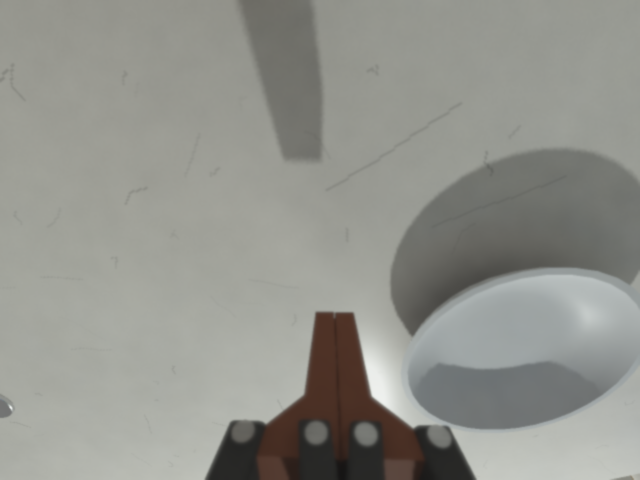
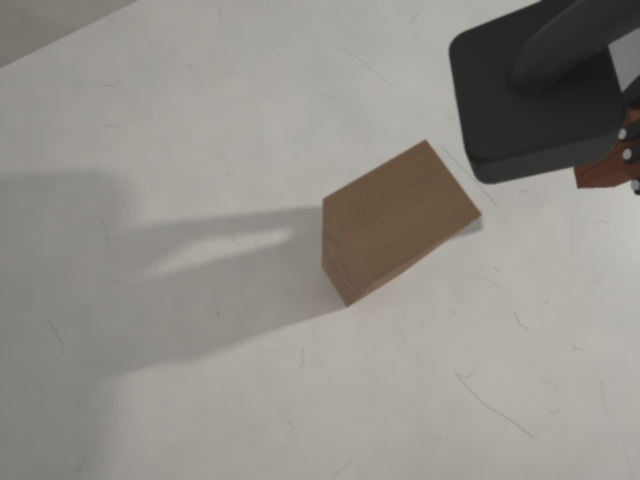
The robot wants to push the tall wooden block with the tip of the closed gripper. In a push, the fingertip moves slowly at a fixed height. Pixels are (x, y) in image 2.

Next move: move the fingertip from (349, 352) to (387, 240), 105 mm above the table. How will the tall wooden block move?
It starts to tip over.
